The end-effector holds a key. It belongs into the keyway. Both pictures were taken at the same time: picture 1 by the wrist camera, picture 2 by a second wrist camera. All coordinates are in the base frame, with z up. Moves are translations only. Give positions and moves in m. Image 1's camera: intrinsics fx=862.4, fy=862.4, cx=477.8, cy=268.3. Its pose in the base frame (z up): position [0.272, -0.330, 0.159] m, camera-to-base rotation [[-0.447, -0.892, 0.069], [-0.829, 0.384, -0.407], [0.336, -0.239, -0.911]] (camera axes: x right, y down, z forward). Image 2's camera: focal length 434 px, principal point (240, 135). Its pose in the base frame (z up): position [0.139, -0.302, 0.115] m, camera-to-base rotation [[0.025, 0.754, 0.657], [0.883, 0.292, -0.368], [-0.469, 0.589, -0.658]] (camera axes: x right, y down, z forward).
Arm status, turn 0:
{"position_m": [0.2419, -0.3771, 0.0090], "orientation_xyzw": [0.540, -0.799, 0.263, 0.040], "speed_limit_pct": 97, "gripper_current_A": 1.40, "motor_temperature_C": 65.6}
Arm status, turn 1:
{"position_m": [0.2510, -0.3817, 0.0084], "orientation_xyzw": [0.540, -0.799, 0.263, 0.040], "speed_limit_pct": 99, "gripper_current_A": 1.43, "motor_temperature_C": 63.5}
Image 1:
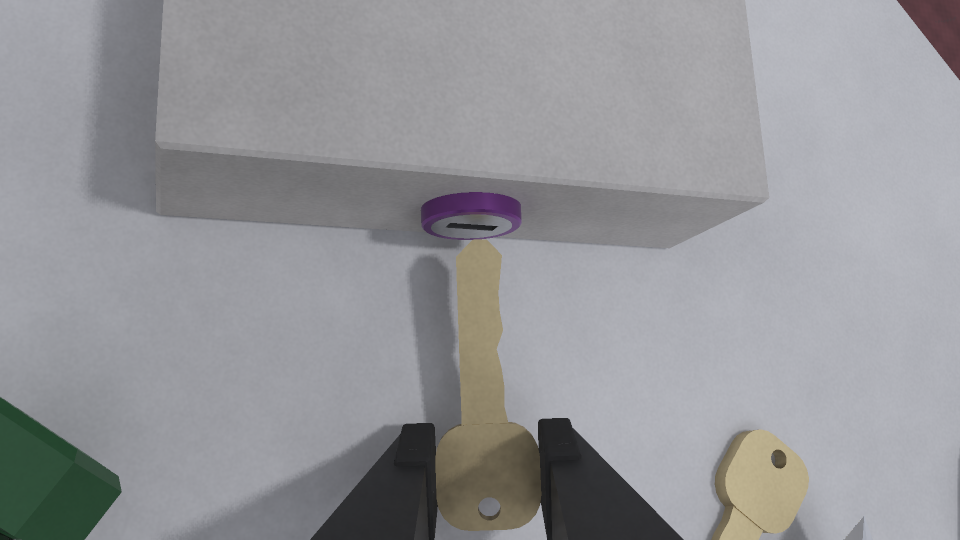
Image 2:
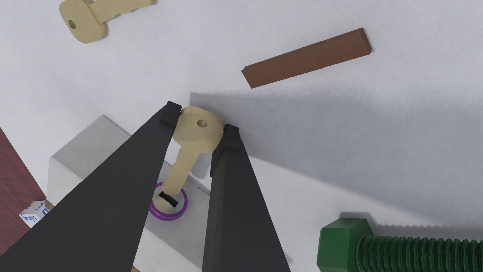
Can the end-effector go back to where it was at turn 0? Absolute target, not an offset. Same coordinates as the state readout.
[0.2419, -0.3771, 0.0090]
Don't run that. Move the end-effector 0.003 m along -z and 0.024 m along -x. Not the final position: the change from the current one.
[-0.0240, 0.0000, -0.0030]
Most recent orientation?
[0.540, -0.799, 0.263, 0.040]
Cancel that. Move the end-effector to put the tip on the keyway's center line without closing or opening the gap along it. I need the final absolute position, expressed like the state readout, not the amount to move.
[0.2518, -0.3800, 0.0097]
